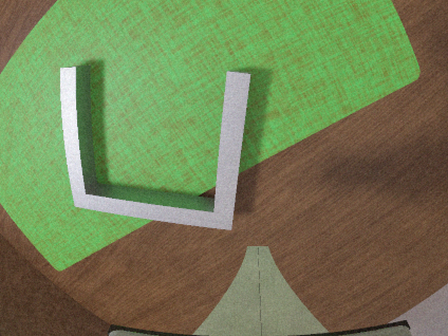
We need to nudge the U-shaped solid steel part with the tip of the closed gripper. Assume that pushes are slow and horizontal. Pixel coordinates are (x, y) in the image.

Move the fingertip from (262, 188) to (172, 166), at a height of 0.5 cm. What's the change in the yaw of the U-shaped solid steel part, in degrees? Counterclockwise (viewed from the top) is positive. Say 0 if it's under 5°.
0
